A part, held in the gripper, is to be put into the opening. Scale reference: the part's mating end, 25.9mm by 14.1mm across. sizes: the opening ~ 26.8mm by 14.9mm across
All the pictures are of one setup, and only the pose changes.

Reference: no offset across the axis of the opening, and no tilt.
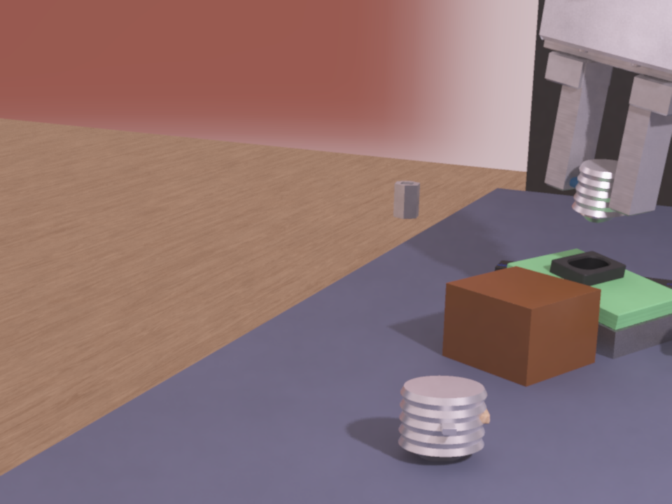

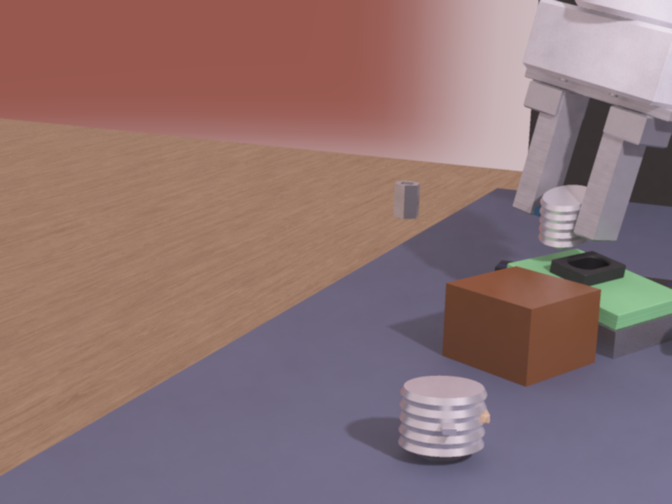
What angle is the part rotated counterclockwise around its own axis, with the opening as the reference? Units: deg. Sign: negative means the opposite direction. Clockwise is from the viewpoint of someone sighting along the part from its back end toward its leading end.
1
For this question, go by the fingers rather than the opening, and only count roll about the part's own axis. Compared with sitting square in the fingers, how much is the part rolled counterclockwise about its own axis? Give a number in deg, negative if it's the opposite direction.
0
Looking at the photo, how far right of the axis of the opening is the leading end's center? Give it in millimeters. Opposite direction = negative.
-14.6
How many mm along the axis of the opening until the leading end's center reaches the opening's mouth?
4.1 mm

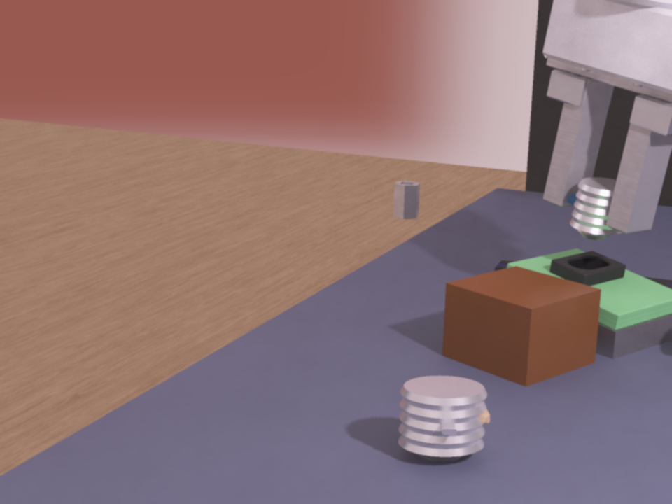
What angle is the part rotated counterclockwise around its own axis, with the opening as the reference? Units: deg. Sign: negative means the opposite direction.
0
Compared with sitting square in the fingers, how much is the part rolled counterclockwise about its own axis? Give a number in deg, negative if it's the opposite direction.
0
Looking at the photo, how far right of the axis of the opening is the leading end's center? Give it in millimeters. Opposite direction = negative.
0.1
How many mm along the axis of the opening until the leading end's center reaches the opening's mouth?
14.2 mm

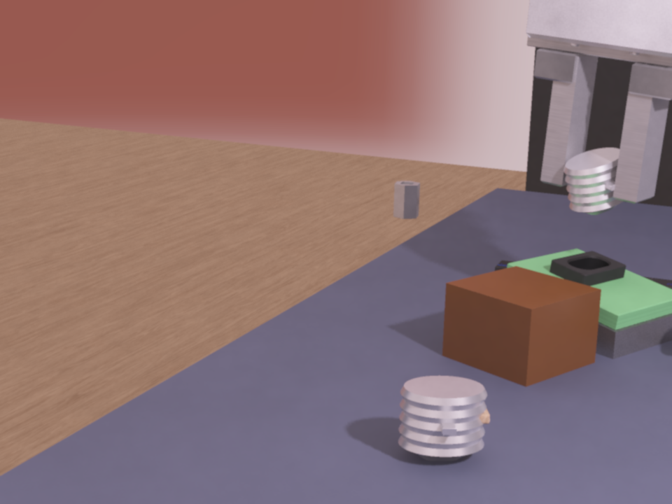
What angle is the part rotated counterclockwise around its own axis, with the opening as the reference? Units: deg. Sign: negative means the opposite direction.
-18
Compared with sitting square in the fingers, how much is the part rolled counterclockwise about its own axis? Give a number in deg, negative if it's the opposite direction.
-29
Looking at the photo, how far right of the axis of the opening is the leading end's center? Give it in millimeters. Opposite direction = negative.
0.8
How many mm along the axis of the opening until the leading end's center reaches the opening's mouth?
29.5 mm

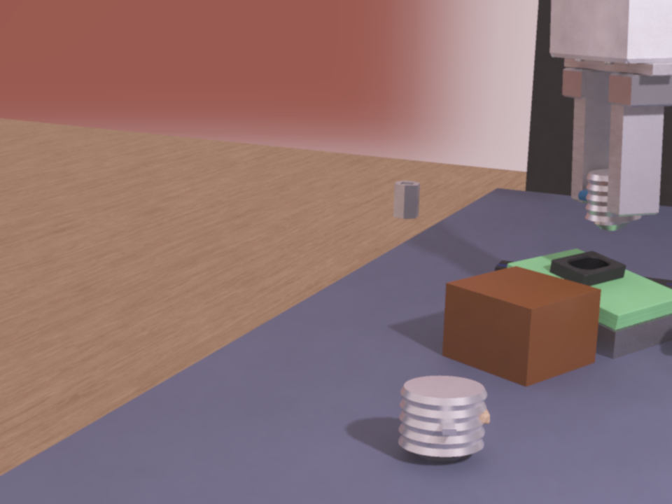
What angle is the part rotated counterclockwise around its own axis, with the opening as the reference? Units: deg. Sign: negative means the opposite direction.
4
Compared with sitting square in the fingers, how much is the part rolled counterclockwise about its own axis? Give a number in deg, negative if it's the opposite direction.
30
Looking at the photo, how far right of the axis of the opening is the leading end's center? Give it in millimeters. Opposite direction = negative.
8.8
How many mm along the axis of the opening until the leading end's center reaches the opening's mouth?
24.2 mm

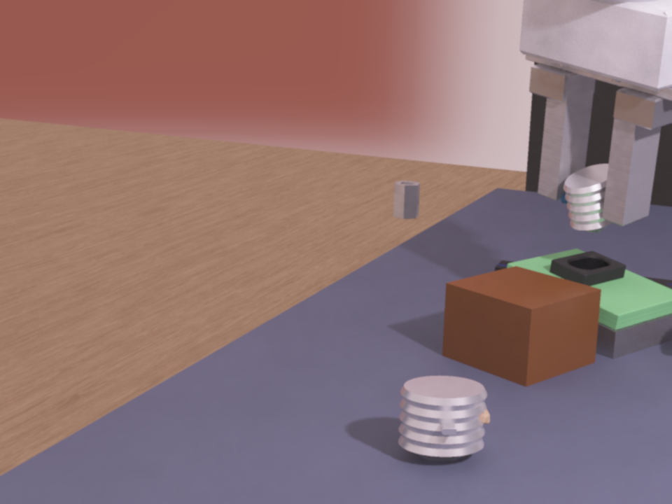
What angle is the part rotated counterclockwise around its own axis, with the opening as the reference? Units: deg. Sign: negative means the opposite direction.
1
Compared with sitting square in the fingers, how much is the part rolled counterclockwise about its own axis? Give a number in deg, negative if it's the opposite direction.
2
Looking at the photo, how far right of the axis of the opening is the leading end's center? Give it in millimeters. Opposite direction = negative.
1.8
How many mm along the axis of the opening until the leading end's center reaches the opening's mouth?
21.0 mm

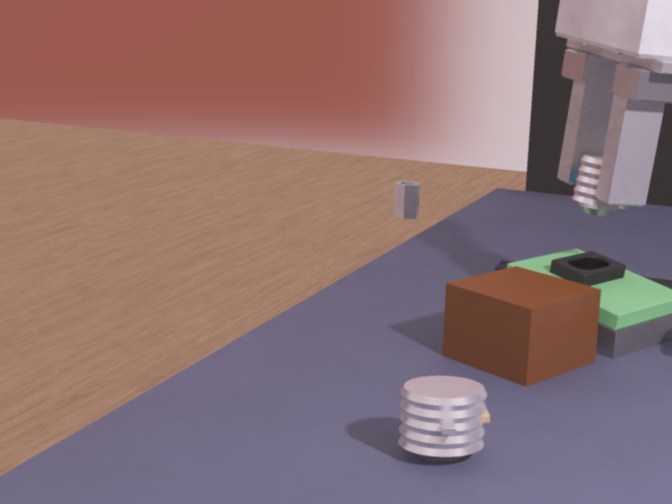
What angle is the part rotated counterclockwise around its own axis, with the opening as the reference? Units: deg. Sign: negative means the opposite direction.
-2
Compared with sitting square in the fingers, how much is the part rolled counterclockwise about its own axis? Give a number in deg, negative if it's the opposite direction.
21
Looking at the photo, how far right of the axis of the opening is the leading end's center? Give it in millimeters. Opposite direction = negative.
-1.1
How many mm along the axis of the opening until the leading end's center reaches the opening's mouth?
27.6 mm

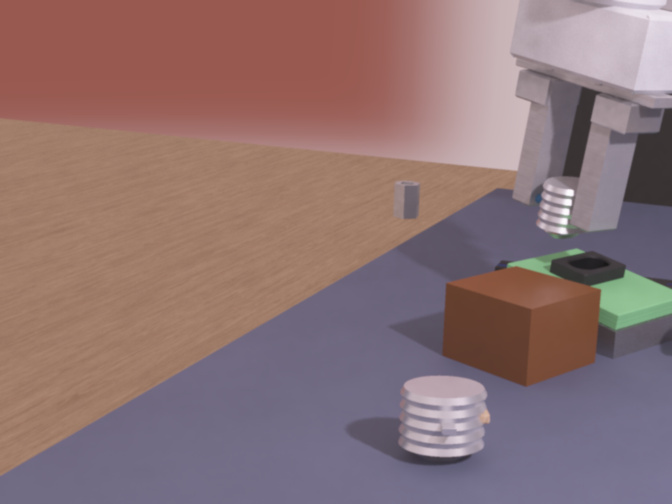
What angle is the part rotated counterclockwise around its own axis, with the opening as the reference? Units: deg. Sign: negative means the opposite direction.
-4
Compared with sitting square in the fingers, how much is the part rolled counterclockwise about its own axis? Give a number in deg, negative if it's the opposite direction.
0
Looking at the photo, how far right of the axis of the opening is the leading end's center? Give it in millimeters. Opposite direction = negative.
-17.2
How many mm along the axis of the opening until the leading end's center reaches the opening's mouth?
12.2 mm
